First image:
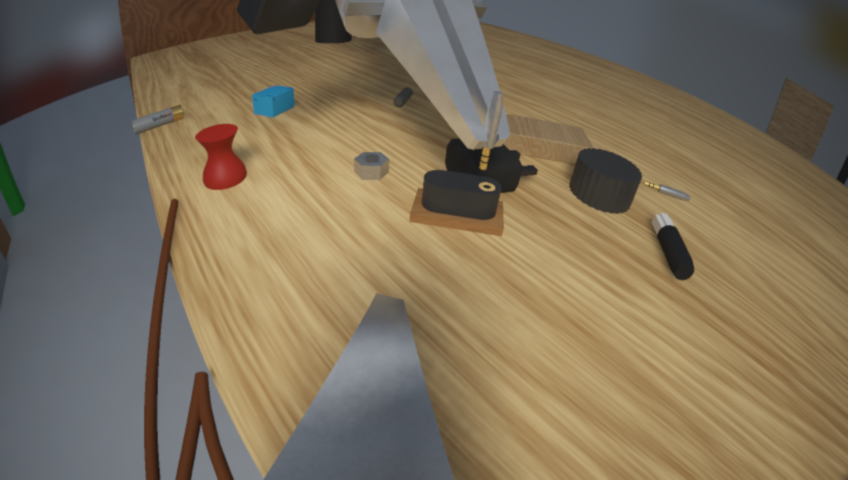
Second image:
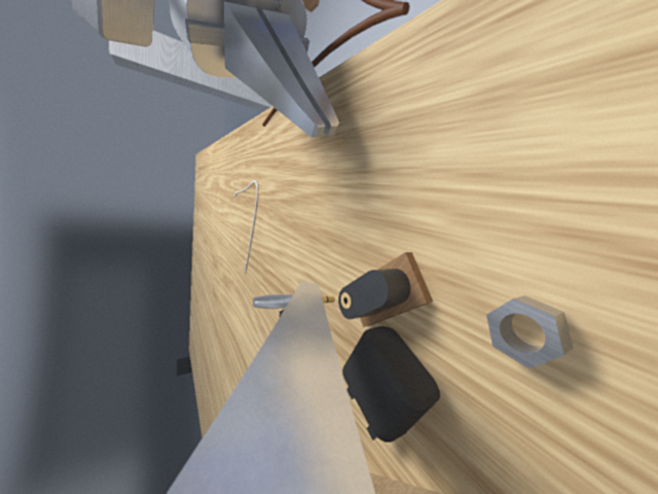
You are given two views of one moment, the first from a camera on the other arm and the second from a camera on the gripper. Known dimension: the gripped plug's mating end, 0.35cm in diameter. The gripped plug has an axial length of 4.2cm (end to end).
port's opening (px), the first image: [486, 186]
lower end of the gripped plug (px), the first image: [482, 168]
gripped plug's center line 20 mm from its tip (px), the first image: [489, 134]
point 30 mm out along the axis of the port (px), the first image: [496, 134]
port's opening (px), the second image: [345, 300]
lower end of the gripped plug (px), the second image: [333, 299]
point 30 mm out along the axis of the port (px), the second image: [297, 307]
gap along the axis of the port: 10.5 mm
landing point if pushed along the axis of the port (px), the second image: [349, 297]
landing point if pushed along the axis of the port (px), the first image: [479, 186]
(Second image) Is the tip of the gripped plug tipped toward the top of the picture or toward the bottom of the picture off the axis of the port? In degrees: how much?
down, 4.5°
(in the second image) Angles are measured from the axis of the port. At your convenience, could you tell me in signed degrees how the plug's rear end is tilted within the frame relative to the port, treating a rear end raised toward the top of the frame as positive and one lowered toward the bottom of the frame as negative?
+4.5°
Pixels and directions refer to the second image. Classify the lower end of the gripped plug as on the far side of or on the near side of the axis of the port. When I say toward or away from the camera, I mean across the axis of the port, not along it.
near side
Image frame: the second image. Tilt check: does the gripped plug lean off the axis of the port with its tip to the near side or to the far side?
near side
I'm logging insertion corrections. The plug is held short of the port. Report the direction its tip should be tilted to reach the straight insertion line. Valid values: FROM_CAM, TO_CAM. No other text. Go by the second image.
FROM_CAM
